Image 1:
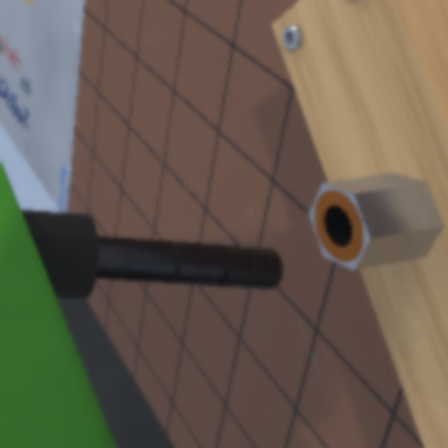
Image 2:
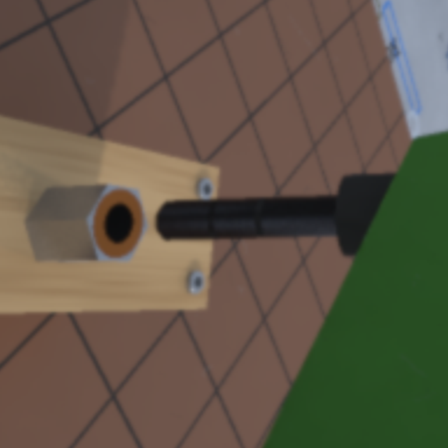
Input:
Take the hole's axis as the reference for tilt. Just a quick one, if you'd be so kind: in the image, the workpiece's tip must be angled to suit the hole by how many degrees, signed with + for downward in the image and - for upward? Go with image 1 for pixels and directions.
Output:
-13°
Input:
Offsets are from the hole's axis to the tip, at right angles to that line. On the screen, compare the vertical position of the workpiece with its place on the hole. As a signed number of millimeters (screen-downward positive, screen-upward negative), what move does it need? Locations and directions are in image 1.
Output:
-5 mm
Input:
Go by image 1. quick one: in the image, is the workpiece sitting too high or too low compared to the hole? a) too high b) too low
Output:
b
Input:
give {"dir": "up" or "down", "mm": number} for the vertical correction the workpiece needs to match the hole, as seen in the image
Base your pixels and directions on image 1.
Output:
{"dir": "up", "mm": 5}
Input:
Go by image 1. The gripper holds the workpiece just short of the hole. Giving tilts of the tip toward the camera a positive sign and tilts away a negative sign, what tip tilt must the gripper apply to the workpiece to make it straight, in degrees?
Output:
-3°
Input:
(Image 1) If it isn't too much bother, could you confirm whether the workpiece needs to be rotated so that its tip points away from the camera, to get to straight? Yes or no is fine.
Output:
Yes
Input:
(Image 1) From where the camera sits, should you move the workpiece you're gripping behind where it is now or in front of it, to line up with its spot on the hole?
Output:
Behind
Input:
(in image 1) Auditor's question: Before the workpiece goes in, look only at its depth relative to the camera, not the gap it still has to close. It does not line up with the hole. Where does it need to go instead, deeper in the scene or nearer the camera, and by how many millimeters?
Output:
Deeper in the scene, 1 mm
